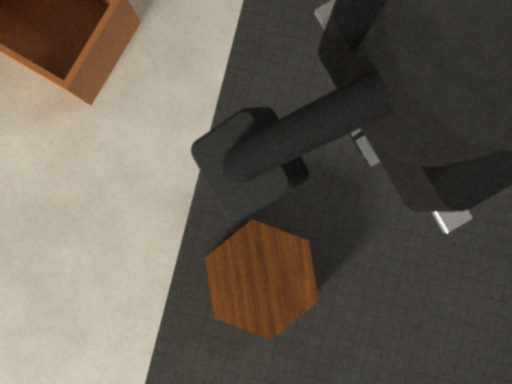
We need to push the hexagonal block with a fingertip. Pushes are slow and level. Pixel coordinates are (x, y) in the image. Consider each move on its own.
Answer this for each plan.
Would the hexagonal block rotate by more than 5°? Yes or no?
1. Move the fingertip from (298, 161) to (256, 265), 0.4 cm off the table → Yes
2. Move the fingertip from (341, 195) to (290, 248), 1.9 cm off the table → No
